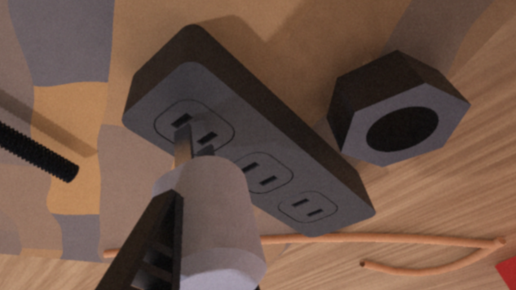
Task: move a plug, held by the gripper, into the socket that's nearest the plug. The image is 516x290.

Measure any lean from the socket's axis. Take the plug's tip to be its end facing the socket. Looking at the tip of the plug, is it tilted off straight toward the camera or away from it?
Away

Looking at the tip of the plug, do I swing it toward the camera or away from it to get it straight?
Toward

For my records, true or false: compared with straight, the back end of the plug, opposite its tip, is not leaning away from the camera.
True

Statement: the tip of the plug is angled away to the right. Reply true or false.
false

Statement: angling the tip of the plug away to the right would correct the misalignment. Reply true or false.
true

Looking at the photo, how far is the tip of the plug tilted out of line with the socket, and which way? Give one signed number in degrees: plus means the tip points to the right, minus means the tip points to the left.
-5°

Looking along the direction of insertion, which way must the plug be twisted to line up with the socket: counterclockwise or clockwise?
counterclockwise
